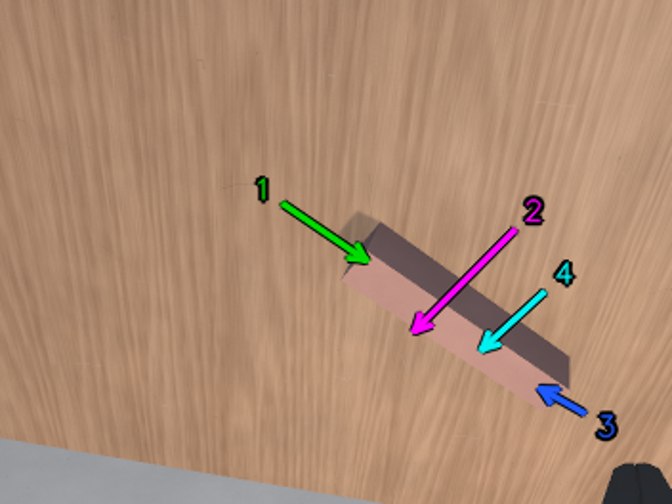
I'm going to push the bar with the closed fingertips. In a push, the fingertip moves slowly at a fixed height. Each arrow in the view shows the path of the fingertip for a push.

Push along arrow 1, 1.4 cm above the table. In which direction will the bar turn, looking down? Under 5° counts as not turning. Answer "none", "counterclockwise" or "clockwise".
none
